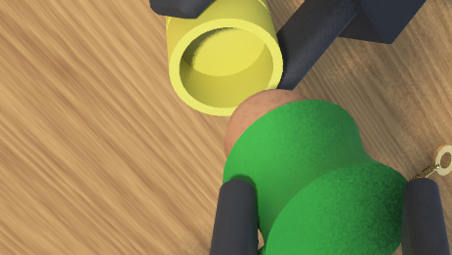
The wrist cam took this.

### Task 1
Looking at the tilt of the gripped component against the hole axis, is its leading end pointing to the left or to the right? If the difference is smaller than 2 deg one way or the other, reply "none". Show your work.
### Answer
Leading end at (265, 124)
30 mm back along its center line: (326, 209)
If it were straight, that would be at (286, 217)
The difference has a component of 41.2 px to the right
At about 5.39 px/mm, that's 41.2 / 5.39 = 7.6 mm
Its tail end leans asin(7.6 / 30) = 15° that way, so its leading end points to the left
=> left
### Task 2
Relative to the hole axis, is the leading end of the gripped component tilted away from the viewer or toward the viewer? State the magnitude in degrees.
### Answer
toward, 2 deg
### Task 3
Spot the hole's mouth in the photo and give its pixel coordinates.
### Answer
(226, 68)
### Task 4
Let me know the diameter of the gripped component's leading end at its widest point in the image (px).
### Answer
84 px
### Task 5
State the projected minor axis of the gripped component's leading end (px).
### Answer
63 px
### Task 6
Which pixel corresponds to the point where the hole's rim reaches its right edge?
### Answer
(272, 60)
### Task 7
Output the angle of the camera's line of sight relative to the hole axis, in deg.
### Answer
31 deg
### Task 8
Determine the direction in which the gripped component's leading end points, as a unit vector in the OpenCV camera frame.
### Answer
[-0.44, -0.51, 0.73]
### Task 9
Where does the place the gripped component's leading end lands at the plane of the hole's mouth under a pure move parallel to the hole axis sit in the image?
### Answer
(252, 66)
